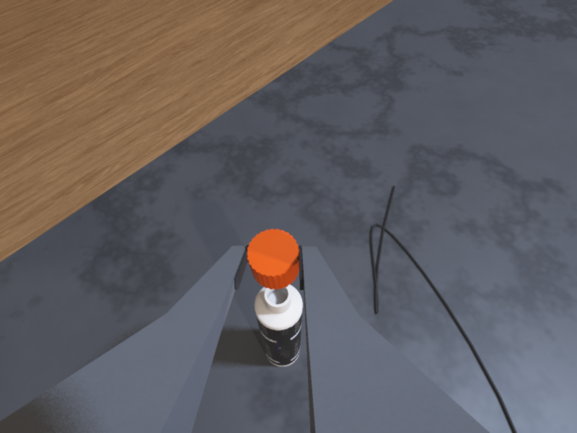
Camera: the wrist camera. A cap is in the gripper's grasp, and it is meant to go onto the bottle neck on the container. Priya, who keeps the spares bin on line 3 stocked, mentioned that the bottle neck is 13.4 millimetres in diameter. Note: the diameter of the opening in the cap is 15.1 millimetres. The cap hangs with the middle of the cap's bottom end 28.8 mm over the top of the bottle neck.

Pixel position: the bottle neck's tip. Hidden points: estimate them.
(277, 293)
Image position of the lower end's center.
(275, 266)
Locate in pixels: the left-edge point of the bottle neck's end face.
(264, 295)
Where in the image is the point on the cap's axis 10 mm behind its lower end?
(273, 257)
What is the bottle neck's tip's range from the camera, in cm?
18.8 cm
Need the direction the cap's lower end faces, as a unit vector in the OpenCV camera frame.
[0.06, 0.51, 0.86]
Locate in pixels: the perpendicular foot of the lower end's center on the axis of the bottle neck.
(275, 268)
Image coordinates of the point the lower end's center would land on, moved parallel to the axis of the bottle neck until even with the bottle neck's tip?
(277, 292)
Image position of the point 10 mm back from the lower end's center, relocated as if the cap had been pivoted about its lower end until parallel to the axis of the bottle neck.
(274, 256)
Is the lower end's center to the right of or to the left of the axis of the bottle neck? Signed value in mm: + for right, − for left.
+0.3
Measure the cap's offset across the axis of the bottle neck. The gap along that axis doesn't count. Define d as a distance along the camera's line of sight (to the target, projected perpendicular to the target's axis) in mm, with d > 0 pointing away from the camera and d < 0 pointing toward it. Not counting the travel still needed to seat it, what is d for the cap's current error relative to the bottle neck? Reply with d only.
0.8
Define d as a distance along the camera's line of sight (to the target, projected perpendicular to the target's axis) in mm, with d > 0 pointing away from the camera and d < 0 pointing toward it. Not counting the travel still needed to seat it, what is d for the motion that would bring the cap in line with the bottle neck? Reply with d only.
-0.8
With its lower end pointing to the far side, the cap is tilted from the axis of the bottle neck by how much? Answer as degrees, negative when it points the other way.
+3
